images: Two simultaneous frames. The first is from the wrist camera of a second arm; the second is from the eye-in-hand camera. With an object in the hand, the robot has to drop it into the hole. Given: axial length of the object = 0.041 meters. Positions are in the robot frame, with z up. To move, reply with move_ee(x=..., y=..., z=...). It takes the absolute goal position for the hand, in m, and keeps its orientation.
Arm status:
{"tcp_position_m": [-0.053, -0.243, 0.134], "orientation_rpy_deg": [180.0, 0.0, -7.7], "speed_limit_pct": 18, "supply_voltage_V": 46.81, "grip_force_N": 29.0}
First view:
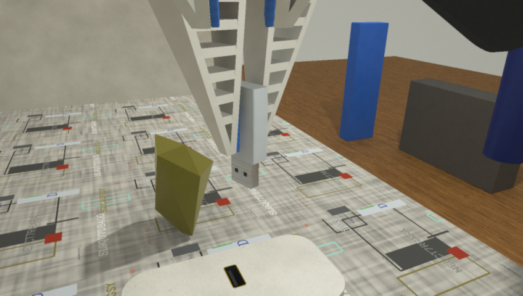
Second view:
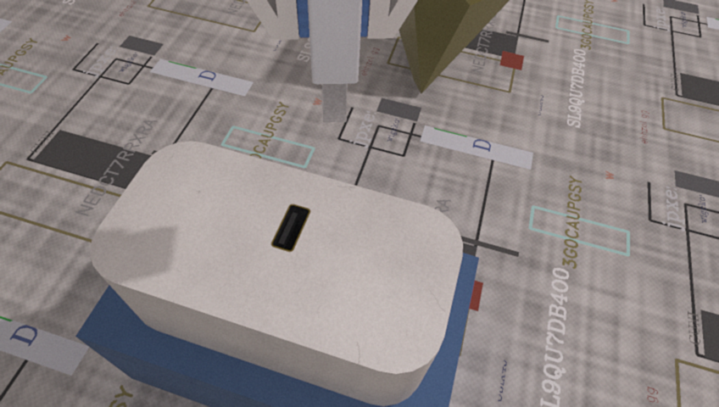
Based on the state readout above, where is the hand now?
[-0.053, -0.243, 0.134]

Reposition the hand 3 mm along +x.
move_ee(x=-0.050, y=-0.243, z=0.134)

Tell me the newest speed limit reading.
18%

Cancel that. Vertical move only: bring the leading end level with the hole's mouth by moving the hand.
move_ee(x=-0.053, y=-0.243, z=0.095)
